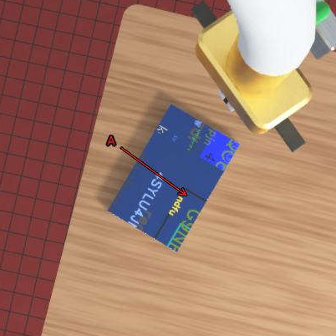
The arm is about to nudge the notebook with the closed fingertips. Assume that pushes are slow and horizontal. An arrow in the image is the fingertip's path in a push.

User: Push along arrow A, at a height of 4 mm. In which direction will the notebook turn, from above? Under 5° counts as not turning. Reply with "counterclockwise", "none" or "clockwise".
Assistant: counterclockwise
